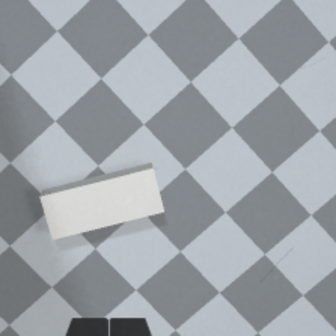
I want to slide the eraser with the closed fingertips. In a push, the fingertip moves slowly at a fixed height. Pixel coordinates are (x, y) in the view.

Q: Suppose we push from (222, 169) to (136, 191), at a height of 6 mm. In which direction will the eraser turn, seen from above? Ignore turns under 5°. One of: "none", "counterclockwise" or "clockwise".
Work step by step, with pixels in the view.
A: In the view, it goes mostly left.
The center of mass is at (102, 200).
The push's line passes through the center of mass.
Pushing left, through the center of mass, slides it with almost no turn.
Answer: none
